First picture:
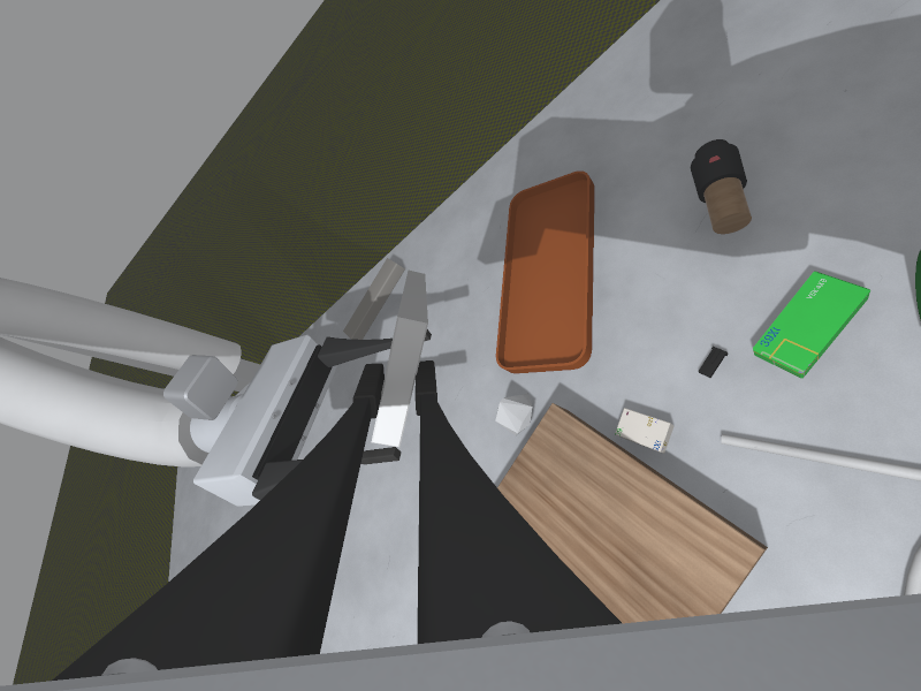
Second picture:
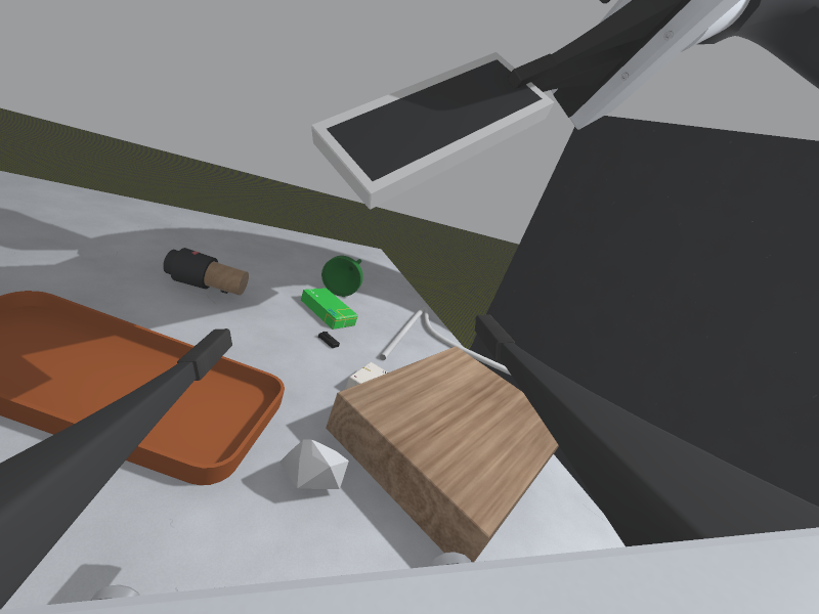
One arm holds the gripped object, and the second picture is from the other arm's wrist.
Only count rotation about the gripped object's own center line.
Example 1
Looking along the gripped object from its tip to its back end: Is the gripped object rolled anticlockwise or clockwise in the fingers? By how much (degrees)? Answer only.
Anticlockwise, 15.2 degrees
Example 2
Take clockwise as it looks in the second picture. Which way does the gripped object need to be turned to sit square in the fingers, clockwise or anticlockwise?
Clockwise
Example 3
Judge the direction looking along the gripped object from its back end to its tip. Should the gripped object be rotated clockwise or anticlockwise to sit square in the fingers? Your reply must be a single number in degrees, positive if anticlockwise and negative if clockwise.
15.2
